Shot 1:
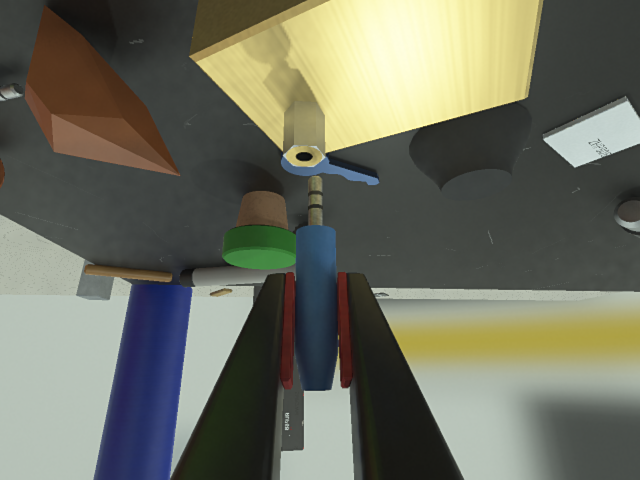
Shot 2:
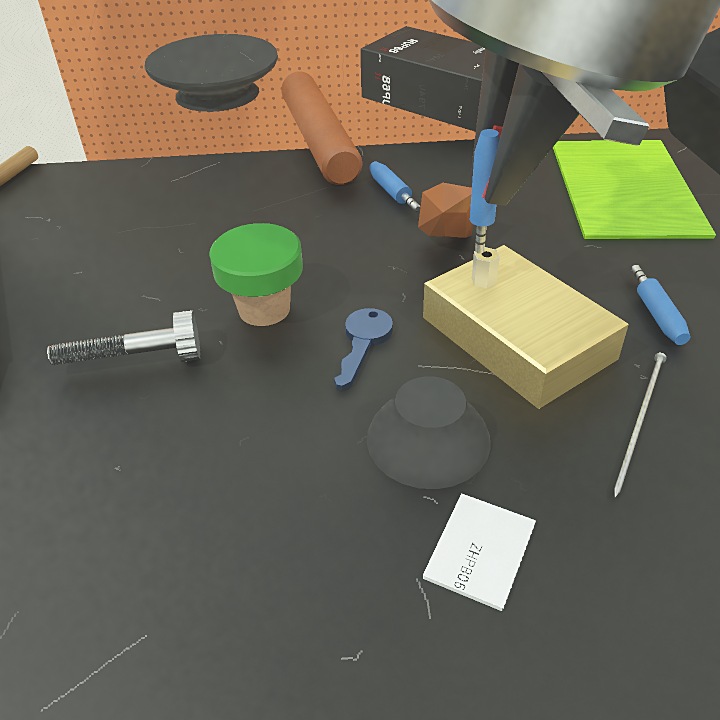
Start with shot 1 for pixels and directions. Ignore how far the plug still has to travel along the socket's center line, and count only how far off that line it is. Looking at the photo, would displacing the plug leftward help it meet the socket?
Yes
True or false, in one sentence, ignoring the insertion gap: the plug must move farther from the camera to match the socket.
False, it must not move farther from the camera.
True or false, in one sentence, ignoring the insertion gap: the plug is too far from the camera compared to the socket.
True, it is too far from the camera.
